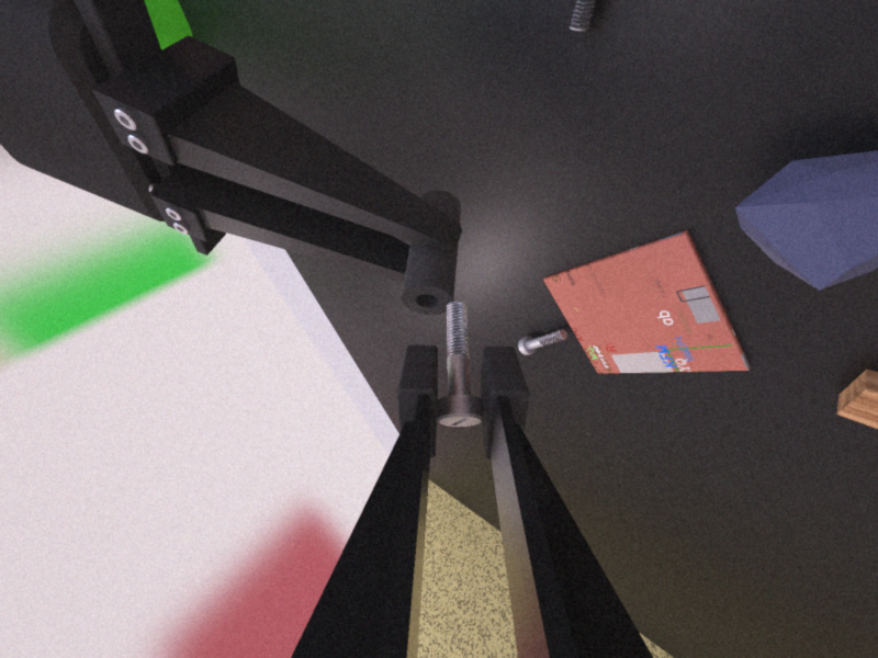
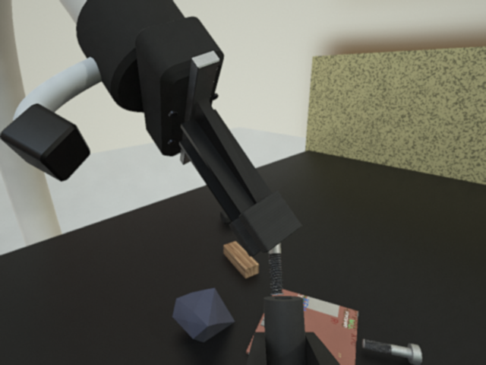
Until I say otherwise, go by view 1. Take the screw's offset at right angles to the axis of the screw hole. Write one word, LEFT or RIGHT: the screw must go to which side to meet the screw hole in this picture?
LEFT

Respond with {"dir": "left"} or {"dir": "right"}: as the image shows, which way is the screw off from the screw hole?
{"dir": "right"}

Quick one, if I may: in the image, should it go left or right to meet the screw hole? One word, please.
left

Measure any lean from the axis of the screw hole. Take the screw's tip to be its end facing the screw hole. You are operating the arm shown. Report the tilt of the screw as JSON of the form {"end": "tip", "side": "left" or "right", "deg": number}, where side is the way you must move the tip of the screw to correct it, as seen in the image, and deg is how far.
{"end": "tip", "side": "right", "deg": 5}

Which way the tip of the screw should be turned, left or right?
It should be turned to the right.

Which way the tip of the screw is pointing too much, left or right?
It points too much to the left.
